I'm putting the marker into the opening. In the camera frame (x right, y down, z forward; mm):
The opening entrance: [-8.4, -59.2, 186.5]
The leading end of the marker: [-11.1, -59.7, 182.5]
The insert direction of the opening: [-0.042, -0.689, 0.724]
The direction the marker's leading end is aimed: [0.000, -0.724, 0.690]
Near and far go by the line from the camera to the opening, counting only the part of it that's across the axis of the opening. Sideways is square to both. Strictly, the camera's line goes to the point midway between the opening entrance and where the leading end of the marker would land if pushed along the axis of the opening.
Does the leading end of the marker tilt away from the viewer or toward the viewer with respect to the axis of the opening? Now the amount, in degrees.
toward, 3°
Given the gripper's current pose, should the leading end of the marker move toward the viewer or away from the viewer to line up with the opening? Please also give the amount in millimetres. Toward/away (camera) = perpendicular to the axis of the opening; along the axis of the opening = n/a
away, 3.0 mm
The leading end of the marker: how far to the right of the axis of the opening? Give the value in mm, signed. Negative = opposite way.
-2.9
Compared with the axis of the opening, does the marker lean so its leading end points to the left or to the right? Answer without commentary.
right
